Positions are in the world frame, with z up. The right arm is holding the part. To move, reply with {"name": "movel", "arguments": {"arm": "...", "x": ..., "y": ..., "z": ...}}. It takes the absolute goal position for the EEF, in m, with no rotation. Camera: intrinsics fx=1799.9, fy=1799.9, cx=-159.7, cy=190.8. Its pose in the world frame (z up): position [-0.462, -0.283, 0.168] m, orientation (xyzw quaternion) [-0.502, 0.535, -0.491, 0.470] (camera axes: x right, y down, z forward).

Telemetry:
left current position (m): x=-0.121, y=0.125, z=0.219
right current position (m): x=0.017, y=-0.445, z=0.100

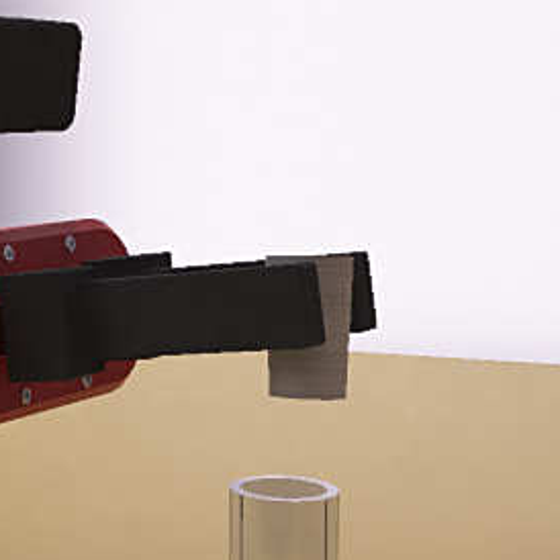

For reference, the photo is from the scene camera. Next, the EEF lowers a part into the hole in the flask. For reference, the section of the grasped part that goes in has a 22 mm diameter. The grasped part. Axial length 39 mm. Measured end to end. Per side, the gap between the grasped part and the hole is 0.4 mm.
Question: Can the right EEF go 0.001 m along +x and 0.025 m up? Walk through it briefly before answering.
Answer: Now at x=0.017, y=-0.445, z=0.100
Move by x=0.001, y=0.000, z=0.025
x: 0.017 + 0.001 = 0.018
y: -0.445 + 0.000 = -0.445
z: 0.100 + 0.025 = 0.125
Answer: {"name": "movel", "arguments": {"arm": "right", "x": 0.018, "y": -0.445, "z": 0.125}}
